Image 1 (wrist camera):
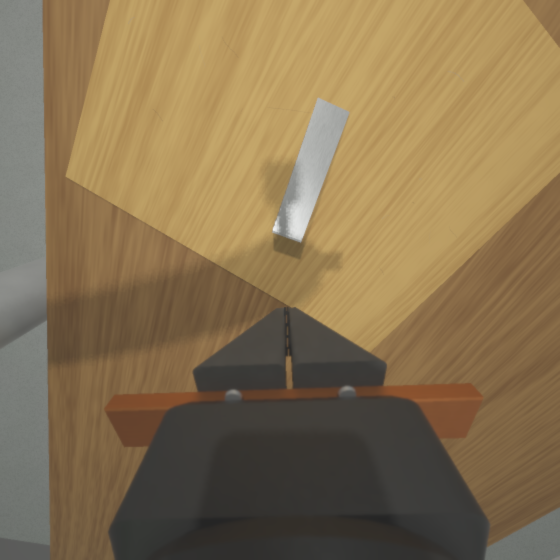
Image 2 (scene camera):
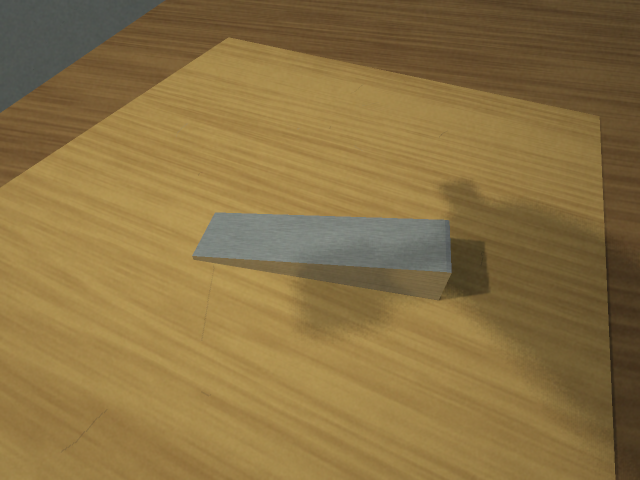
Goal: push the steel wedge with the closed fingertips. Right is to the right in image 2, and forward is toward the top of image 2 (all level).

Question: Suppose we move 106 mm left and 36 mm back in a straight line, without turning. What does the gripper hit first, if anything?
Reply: Nothing
